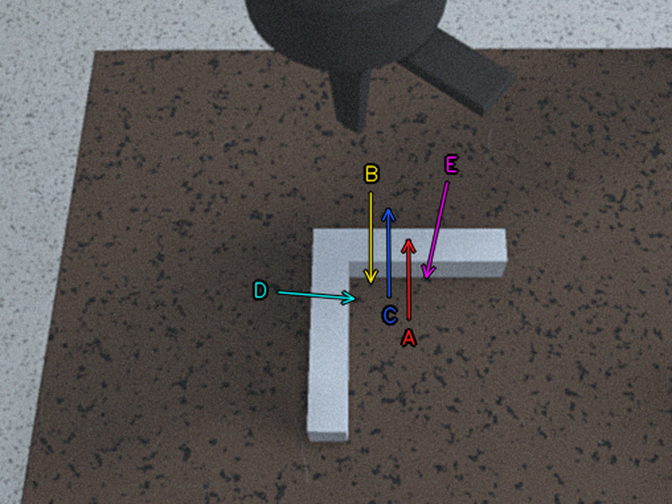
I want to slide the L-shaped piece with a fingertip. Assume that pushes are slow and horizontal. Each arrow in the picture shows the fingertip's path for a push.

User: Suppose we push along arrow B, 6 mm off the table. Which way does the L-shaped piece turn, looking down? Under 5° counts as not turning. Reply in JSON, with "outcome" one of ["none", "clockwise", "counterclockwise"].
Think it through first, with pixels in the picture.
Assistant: The push goes from (370, 192) to (370, 281).
In the picture, it goes mostly down.
The center of mass is at (372, 296). Projected to the push's height, it's at (372, 301).
The push's line passes through the center of mass.
Pushing down, through the center of mass, slides it with almost no turn.
Answer: {"outcome": "none"}
